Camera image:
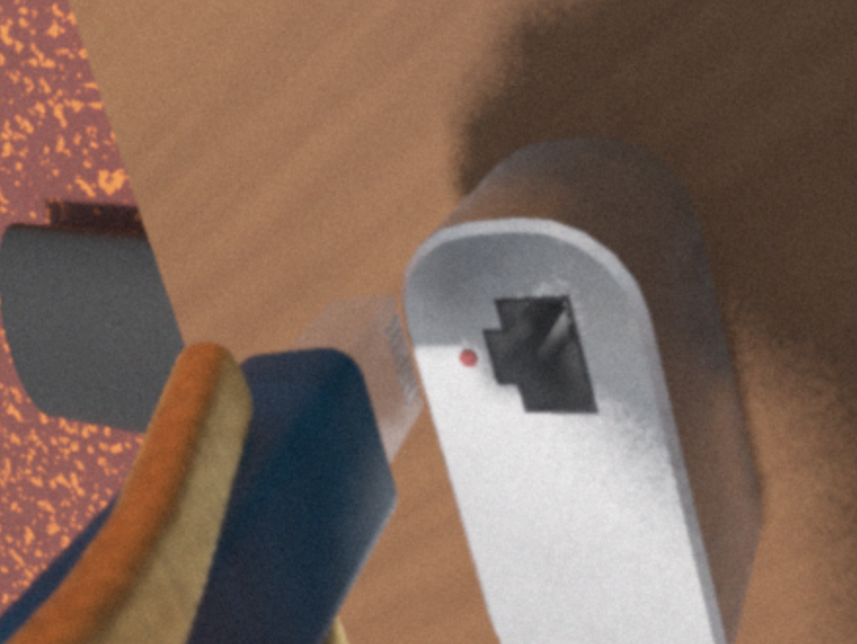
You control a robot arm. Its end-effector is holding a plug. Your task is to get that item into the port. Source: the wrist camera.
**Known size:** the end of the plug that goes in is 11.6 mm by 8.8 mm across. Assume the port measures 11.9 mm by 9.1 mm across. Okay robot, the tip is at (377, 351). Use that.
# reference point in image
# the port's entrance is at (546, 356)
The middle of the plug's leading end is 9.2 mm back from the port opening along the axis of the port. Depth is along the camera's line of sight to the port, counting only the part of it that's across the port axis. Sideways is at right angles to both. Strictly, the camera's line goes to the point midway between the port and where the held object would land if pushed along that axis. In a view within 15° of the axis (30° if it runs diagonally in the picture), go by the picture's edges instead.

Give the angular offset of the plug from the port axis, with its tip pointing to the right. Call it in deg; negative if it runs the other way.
-4

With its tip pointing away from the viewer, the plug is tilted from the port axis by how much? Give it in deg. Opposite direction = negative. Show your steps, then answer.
If it were straight, the plug would be seen about 41° from end-on
It's seen about 34° from end-on
Its rear end leans 41 - 34 = 7° toward the viewer, so its tip points away from the viewer
Final answer: 7

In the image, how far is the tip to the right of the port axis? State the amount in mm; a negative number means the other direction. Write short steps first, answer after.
Tip at (377, 351), port at (546, 356)
Gap along the axis ≈ 9.2 mm
Pushed straight in, it lands at (417, 306)
Its miss has a component of 132.6 px to the left
Scale that way ≈ 10.14 px/mm
Offset = 132.6 / 10.14 = 13.1 mm
Final answer: -13.1

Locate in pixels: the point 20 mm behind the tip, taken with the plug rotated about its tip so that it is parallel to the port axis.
(268, 476)
